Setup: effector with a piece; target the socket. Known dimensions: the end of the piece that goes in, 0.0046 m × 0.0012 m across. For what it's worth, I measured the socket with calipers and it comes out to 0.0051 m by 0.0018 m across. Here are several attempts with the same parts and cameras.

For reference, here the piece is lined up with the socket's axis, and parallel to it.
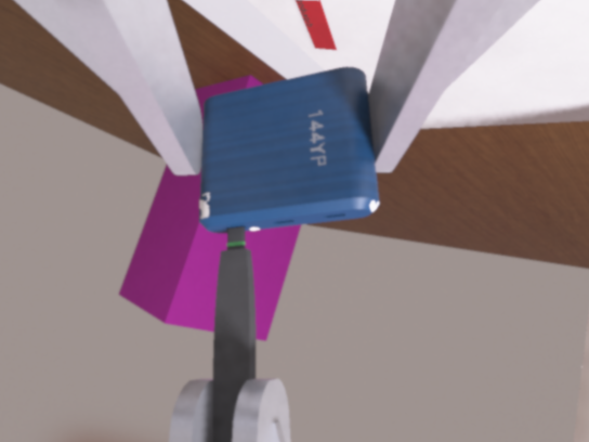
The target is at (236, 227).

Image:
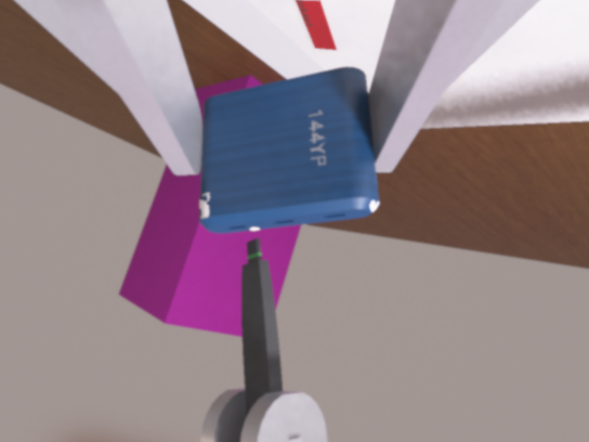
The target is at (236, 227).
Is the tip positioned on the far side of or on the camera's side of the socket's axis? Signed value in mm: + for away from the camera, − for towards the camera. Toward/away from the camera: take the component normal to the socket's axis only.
2
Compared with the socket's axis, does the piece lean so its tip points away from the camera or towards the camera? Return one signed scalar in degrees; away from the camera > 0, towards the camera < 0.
2.0
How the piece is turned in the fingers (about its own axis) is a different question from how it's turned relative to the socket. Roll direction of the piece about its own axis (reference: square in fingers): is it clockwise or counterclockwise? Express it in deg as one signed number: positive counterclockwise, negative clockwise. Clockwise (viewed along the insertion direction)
0.0
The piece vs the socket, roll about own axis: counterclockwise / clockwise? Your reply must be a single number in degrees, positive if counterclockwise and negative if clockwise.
29.1
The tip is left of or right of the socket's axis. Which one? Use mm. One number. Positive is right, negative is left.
4
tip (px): (253, 240)
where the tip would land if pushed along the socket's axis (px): (253, 229)
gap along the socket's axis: 3 mm

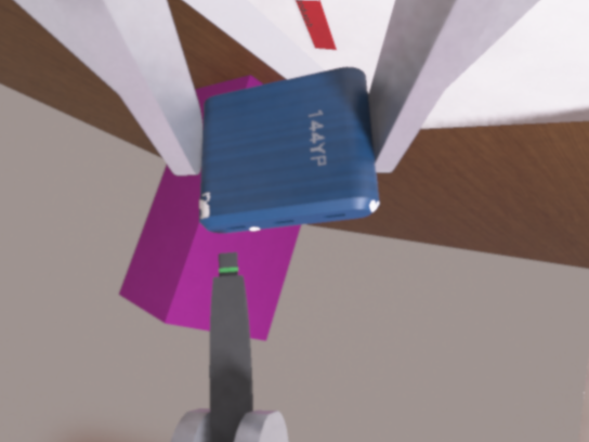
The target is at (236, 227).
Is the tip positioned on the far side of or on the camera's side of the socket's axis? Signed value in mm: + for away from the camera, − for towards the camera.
-1
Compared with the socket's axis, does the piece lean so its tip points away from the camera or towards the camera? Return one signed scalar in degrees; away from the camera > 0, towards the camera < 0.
-1.8
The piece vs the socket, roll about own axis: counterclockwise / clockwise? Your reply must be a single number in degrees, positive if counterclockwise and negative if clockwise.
-14.0
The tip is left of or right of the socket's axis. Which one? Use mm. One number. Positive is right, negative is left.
-2
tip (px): (227, 253)
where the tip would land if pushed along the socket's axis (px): (228, 226)
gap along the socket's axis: 6 mm

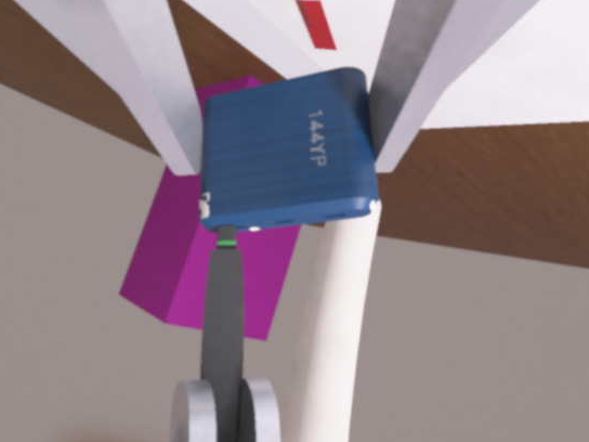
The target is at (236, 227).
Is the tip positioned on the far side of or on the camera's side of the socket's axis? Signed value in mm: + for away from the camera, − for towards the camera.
-2
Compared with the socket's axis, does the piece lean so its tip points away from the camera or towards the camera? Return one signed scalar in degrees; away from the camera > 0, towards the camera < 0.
-6.0
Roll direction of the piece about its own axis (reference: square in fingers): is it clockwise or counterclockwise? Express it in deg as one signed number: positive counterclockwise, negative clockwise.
31.6
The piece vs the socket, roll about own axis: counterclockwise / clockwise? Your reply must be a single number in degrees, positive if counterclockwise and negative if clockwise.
-11.8
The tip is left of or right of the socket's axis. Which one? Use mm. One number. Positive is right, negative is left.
-2
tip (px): (227, 226)
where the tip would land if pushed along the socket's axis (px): (227, 225)
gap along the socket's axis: 0 mm

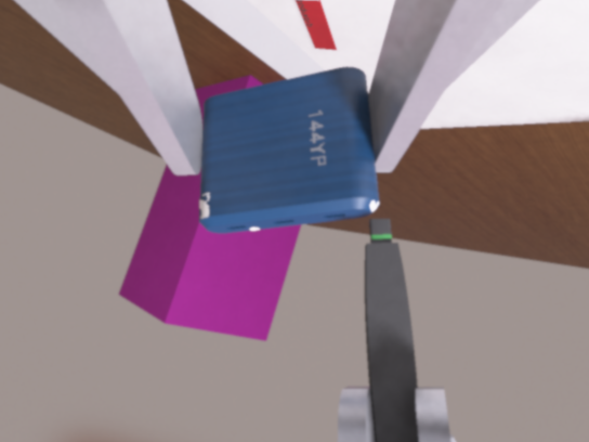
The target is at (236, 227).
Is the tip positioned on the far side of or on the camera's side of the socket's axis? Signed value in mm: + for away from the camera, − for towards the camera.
-8
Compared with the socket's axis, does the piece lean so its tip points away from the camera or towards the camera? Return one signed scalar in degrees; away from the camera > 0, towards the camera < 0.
-0.6
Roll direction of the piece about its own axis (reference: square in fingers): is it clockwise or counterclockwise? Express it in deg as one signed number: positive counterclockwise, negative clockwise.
-16.2
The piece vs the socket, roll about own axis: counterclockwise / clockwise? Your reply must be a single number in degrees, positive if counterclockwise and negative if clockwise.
-16.2
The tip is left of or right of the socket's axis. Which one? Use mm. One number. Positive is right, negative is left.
33
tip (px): (379, 219)
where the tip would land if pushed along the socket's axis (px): (378, 211)
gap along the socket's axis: 2 mm

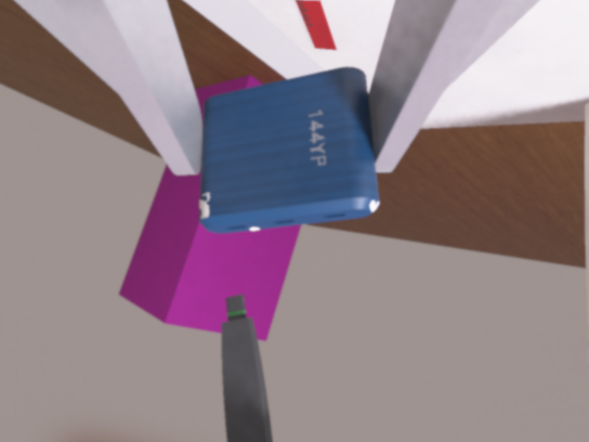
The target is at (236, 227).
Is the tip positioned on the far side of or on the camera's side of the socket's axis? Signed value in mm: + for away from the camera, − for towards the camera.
1
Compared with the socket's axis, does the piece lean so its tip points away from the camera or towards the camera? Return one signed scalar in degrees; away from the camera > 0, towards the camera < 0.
3.4
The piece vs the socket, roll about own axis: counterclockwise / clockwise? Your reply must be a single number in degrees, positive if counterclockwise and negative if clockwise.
0.0
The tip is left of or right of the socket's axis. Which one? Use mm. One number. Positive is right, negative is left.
0
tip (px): (234, 296)
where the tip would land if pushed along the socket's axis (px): (235, 229)
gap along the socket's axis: 16 mm

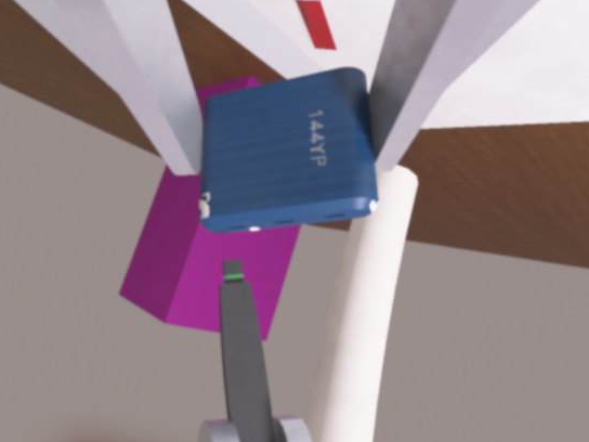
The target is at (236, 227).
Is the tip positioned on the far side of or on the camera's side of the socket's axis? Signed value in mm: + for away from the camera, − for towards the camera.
-1
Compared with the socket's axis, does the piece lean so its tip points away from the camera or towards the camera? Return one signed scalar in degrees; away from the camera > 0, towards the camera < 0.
3.1
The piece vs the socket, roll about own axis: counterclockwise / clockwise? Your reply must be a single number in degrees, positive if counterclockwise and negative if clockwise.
-35.0
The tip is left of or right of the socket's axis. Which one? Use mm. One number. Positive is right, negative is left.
-1
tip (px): (231, 260)
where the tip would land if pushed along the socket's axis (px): (232, 226)
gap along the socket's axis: 8 mm

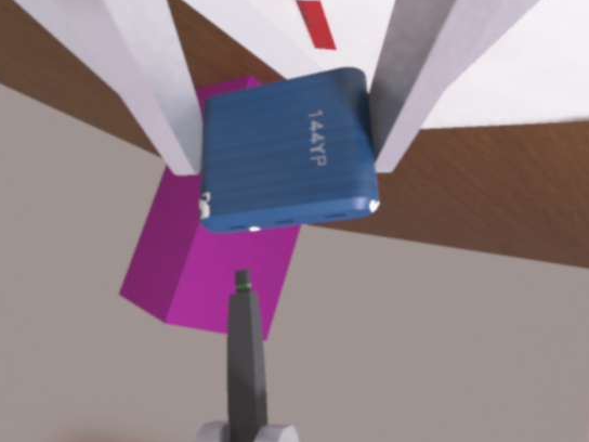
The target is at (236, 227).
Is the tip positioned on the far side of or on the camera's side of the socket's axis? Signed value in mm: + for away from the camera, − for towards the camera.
3
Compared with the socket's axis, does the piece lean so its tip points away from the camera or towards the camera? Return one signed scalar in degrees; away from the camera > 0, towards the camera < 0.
-1.8
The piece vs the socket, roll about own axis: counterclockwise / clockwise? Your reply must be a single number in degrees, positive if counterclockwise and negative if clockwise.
19.6
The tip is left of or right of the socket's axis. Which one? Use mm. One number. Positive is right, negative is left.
2
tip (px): (242, 269)
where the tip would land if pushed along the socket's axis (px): (242, 231)
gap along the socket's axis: 10 mm
